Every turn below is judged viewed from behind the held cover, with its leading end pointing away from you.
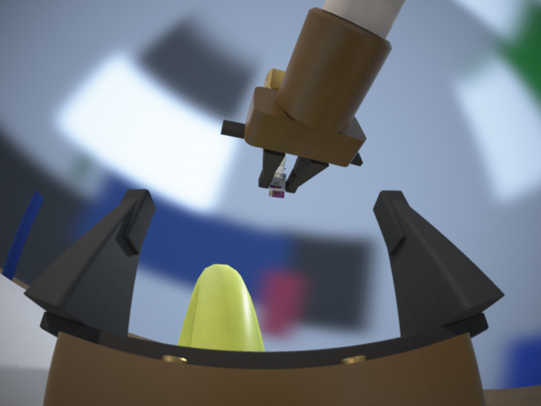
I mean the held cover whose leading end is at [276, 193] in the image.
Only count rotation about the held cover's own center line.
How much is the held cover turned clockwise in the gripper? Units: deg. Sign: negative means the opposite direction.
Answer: 14.9
